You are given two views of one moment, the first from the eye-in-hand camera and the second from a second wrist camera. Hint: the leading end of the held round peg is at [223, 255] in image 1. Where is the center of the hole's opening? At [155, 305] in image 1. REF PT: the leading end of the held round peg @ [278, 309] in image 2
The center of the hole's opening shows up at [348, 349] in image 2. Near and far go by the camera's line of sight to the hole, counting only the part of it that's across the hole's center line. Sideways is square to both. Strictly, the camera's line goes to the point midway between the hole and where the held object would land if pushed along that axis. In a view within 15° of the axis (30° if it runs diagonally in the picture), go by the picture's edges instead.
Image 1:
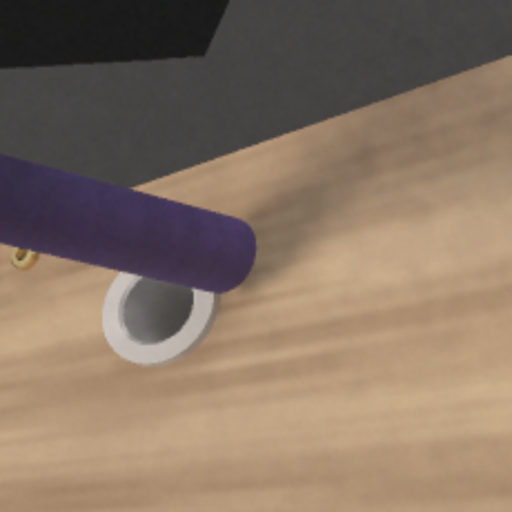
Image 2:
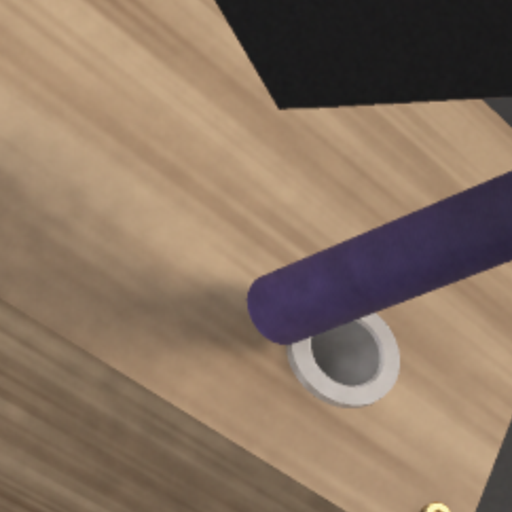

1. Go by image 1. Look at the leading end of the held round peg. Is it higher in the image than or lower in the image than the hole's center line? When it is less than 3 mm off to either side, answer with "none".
Higher
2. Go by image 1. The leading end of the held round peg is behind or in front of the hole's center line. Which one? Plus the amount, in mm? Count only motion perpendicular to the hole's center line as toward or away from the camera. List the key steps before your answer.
Image 1: tip at [223, 255], hole at [155, 305]
Image 2: tip at [278, 309], hole at [348, 349]
Let g be the gap along the axis, d the offset away from image 1's camera, and s the offset downward in image 1
s ≈ -9.3 mm
In image 1 it looks -3.6 mm out along the axis: 0.62 g + 0.78 d + 0.04 s = -3.6
In image 2 it looks -3.6 mm out along the axis: 0.62 g - 0.28 d + 0.74 s = -3.6
Solving: g = 2.5 mm, d = -6.1 mm
So: 6.1 mm in front
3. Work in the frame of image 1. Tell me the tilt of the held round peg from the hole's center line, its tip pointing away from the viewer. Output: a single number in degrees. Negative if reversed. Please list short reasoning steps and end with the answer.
If it were straight, the held round peg would be seen about 37° from end-on
It's seen about 45° from end-on
Its rear end leans 45 - 37 = 8° away from the viewer, so its tip points toward the viewer
So: -8
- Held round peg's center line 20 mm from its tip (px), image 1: [89, 221]
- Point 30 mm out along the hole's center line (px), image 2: [485, 256]
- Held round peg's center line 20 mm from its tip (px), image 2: [401, 260]
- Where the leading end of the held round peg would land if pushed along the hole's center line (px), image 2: [268, 317]
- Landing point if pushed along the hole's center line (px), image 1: [235, 262]
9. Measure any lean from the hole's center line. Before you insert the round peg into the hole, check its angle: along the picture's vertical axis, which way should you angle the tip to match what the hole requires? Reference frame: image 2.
Down
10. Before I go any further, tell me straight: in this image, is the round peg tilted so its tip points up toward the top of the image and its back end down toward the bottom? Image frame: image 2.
Yes
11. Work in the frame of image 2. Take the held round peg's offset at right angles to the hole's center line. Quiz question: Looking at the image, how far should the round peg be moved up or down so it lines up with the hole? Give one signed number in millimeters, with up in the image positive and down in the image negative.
-9.3 mm
